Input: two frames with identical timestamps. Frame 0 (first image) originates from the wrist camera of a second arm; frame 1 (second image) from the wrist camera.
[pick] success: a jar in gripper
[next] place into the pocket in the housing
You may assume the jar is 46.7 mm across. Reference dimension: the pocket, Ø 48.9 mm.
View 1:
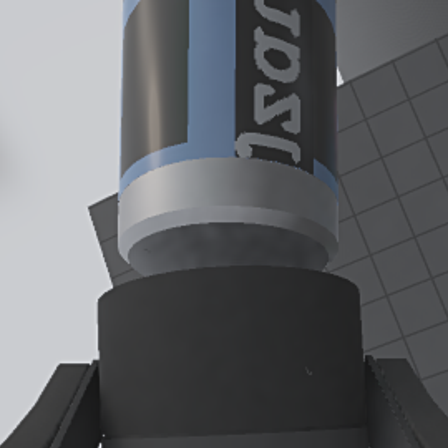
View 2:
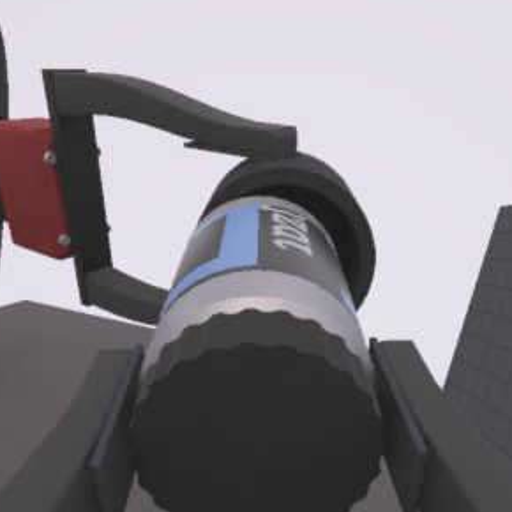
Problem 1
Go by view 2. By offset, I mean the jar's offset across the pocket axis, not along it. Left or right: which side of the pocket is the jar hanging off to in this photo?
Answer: left
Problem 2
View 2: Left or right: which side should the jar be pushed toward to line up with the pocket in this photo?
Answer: right
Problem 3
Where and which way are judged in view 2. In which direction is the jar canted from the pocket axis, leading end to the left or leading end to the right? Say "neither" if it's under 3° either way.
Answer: neither
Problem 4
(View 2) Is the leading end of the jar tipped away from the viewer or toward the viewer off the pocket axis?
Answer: toward
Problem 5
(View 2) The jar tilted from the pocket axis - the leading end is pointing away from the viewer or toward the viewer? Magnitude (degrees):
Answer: toward, 3°
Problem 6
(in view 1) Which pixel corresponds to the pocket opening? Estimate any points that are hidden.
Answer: (228, 305)
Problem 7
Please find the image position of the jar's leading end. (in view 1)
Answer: (228, 263)
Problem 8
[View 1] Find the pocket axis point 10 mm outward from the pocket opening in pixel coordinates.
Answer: (226, 262)
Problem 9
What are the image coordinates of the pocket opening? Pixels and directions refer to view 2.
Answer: (283, 264)
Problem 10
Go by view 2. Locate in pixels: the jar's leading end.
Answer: (260, 273)
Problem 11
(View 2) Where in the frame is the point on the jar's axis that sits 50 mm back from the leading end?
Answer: (259, 357)
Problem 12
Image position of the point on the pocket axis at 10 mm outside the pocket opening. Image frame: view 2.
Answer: (283, 275)
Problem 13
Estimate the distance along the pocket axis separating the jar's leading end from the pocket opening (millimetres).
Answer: 7.5 mm
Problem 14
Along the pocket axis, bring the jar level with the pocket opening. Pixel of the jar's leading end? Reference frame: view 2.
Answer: (261, 265)
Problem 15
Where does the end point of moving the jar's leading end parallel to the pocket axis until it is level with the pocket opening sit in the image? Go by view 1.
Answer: (230, 298)
